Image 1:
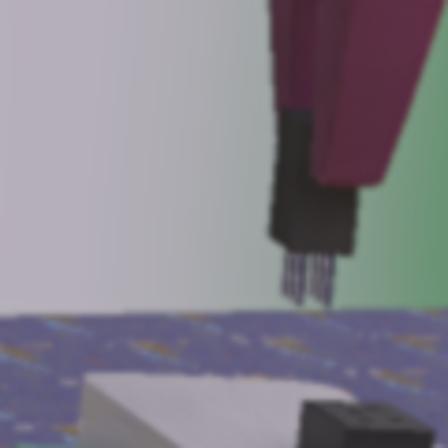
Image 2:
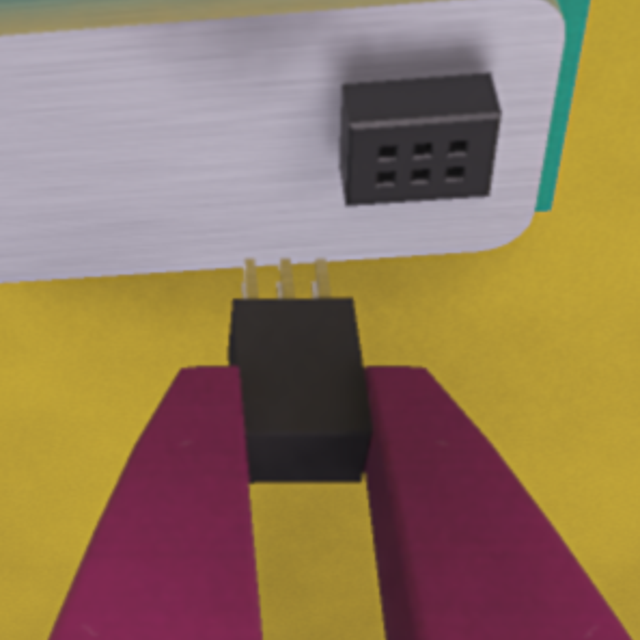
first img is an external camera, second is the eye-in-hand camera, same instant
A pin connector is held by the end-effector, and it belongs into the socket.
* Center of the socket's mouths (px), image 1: [368, 412]
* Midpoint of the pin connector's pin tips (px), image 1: [305, 301]
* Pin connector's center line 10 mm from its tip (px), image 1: [312, 219]
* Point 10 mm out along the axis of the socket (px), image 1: [377, 329]
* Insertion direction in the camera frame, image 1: [-0.11, 0.98, 0.16]
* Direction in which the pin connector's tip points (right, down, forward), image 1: [-0.09, 0.98, 0.16]
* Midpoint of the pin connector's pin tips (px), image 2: [283, 274]
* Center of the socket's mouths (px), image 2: [421, 163]
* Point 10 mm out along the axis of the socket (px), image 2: [436, 233]
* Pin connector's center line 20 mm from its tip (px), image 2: [301, 436]
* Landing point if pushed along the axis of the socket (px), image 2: [275, 201]
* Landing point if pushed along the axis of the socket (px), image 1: [295, 386]
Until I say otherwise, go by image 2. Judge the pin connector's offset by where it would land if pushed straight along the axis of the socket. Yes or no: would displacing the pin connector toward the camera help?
Yes
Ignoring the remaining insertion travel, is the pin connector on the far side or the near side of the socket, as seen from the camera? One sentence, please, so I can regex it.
It is on the far side.
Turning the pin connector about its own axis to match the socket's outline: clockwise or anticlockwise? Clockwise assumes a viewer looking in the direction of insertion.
Anticlockwise
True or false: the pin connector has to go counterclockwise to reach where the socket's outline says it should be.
True.
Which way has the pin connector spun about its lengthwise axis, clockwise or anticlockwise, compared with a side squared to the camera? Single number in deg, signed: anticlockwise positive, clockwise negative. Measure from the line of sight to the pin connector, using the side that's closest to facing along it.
-9
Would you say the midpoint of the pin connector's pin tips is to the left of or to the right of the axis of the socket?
Left
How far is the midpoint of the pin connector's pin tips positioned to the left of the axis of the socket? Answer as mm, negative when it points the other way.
15.2
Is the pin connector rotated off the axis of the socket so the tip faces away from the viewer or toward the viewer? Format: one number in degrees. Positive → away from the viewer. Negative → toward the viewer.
-1
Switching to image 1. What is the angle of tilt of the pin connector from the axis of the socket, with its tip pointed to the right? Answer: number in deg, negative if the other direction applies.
1
